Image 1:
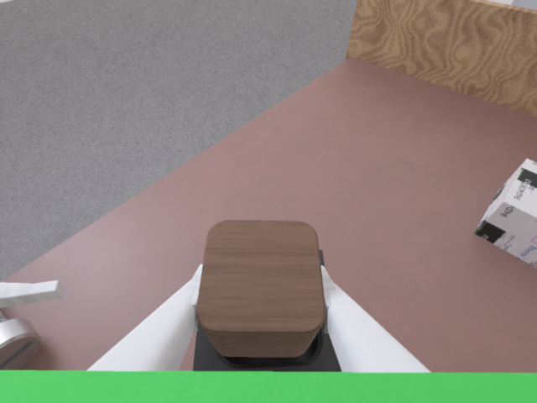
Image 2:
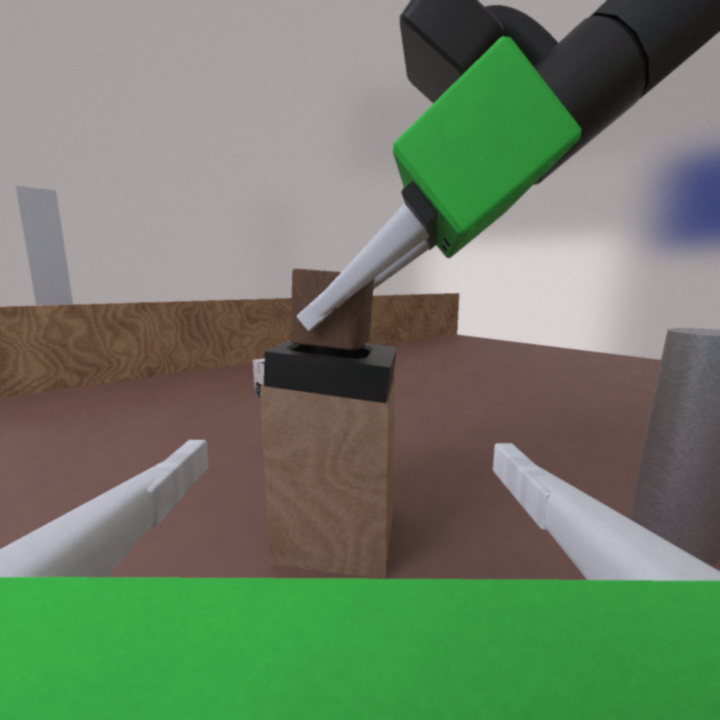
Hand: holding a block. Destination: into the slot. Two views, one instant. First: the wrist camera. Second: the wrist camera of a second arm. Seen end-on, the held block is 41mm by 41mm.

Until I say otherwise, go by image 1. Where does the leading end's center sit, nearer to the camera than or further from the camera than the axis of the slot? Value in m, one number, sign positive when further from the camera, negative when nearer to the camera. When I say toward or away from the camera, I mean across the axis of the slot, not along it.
-0.0002

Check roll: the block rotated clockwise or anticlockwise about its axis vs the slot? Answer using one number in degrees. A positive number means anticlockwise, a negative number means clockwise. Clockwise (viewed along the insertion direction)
-2

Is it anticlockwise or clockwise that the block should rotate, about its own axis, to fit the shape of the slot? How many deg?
2° anticlockwise

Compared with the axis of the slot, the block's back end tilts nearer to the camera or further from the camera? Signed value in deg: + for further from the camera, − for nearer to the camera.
1
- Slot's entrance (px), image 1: [268, 309]
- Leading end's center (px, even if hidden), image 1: [262, 306]
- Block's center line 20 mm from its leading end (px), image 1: [261, 290]
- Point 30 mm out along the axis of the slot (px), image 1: [269, 286]
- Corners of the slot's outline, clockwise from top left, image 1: [223, 266], [309, 263], [321, 360], [217, 364]
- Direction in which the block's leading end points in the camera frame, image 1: [-0.02, 0.60, 0.80]
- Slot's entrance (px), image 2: [332, 347]
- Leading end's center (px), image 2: [331, 341]
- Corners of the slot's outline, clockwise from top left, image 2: [285, 349], [307, 338], [372, 346], [362, 359]
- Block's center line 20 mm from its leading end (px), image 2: [333, 307]
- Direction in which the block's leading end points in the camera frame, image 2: [-0.08, 0.97, 0.22]
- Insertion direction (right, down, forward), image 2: [-0.10, 0.97, 0.21]
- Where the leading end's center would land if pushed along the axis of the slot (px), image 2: [330, 348]
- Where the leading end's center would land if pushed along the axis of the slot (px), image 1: [261, 309]
